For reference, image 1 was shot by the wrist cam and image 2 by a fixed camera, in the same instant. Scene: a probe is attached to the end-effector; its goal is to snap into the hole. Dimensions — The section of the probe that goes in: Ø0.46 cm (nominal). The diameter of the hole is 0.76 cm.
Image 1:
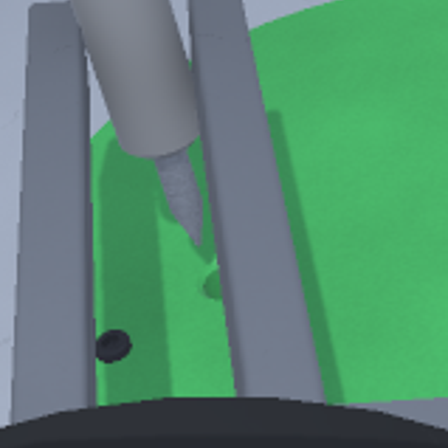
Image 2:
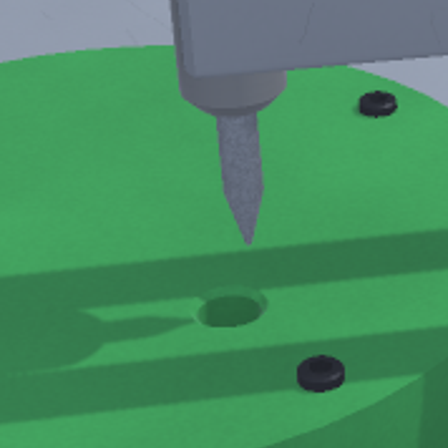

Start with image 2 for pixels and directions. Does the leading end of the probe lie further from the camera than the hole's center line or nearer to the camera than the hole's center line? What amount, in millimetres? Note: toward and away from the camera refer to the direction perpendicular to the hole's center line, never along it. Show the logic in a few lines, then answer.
Image 2: tip at (248, 243), hole at (228, 306)
Image 1: tip at (199, 244), hole at (226, 277)
Let g be the gap along the axis, d the offset away from image 2's camera, and s the offset to the right in image 2
s ≈ 3.0 mm
In image 2 it looks 7.0 mm out along the axis: 0.85 g + 0.53 d = 7.0
In image 1 it looks -2.0 mm across the axis (right is positive): 0.98 d - 0.18 s = -2.0
Solving: g = 9.2 mm, d = -1.5 mm
So: Nearer, 1.5 mm
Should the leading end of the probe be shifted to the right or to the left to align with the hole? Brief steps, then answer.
Tip at (248, 243), hole at (228, 306)
Gap along the axis ≈ 9.2 mm
Pushed straight in, it lands at (254, 310)
Its miss has a component of 25.2 px to the right
Scale that way ≈ 8.52 px/mm
Offset = 25.2 / 8.52 = 3.0 mm
So: Left
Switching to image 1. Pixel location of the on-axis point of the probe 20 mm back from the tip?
(161, 129)
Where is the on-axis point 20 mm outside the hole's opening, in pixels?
(185, 169)
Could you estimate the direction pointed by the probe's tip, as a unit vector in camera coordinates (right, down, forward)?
[0.30, 0.82, 0.49]
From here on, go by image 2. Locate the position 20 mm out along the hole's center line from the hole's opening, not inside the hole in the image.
(215, 157)
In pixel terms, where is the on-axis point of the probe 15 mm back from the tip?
(237, 126)
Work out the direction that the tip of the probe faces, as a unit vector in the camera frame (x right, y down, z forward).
[0.03, 0.89, 0.46]
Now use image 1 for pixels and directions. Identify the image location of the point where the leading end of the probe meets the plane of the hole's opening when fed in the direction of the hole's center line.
(217, 292)
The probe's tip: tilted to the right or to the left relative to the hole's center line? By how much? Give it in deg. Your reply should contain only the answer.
Left, 3 degrees
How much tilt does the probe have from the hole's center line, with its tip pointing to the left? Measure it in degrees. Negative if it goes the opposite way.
+3
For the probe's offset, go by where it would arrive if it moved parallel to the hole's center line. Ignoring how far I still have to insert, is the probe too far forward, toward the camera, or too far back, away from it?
It's too far forward.
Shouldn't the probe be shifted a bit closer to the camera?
No
